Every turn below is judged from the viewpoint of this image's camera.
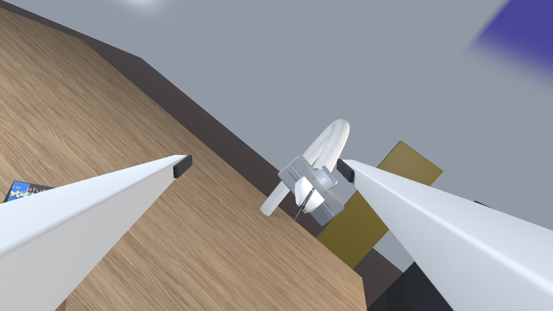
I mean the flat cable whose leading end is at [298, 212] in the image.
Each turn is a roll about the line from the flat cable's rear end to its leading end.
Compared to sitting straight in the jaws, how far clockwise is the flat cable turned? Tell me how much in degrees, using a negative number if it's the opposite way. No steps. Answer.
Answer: -19
